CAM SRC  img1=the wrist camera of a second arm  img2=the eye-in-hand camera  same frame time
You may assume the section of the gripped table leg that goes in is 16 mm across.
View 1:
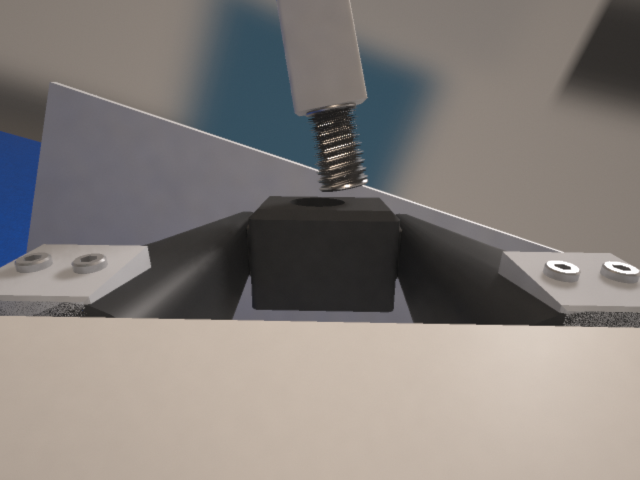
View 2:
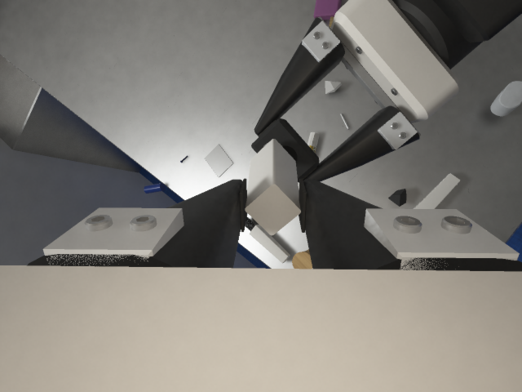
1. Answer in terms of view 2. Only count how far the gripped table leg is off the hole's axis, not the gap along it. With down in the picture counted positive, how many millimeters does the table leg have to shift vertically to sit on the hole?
4 mm
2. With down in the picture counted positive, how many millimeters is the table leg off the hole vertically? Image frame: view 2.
-4 mm
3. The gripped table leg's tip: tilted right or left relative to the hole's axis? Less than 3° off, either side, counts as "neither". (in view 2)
left
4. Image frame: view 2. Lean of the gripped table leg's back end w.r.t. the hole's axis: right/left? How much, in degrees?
right, 8°
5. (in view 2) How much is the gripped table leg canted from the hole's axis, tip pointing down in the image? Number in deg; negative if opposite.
-8
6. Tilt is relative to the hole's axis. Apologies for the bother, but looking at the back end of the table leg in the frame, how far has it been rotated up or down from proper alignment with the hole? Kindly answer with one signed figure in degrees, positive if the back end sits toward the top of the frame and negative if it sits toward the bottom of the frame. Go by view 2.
-8°
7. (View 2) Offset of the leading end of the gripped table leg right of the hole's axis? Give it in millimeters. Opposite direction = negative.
-8
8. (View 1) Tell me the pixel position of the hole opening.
[317, 201]
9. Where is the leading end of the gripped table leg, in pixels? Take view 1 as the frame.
[343, 186]
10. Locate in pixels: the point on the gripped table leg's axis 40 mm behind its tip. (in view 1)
[320, 49]
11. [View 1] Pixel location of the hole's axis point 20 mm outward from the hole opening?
[318, 134]
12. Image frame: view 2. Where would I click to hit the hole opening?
[284, 158]
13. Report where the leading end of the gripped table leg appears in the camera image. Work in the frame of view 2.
[272, 152]
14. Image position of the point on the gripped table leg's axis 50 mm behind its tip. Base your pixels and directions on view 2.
[272, 173]
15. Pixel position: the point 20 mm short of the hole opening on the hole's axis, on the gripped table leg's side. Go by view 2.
[281, 161]
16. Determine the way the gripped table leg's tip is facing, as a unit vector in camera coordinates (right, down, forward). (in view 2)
[0.04, -0.36, 0.93]
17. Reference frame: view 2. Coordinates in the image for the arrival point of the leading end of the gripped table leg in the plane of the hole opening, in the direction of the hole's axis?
[273, 152]
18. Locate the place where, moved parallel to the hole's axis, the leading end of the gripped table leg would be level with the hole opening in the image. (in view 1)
[343, 200]
